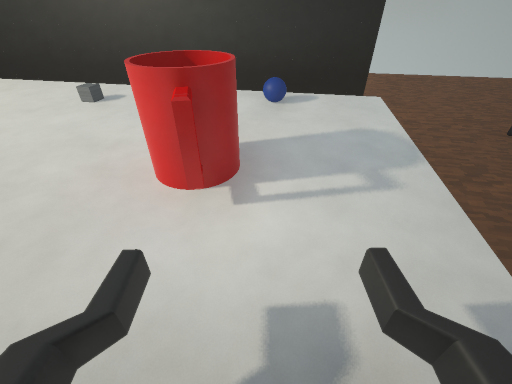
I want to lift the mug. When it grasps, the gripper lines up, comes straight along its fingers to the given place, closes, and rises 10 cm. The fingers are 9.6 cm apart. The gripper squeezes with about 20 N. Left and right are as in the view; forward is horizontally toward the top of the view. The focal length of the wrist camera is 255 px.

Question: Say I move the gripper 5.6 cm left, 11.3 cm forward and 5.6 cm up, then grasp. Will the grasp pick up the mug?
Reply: No

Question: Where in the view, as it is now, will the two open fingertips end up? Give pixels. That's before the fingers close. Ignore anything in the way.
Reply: [101, 73] and [243, 73]

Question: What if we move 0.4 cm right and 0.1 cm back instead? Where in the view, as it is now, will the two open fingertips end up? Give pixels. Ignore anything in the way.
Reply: [155, 264] and [372, 263]

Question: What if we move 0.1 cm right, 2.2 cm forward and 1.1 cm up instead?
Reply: [159, 211] and [354, 210]
